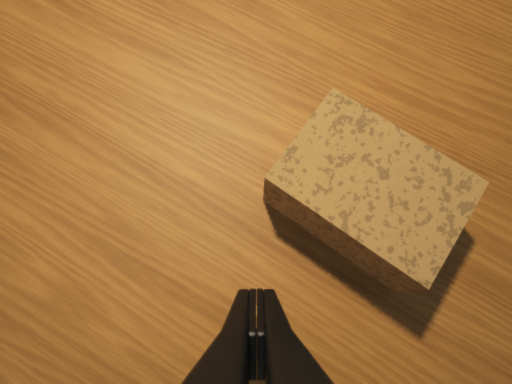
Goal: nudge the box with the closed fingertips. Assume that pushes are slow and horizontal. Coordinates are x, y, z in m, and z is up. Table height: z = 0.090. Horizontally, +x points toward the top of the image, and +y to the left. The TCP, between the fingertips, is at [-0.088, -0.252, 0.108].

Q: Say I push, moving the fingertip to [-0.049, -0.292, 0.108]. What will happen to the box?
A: It slides along with almost no turn.

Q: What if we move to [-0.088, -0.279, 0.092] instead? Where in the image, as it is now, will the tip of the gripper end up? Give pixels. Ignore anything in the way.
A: [328, 307]
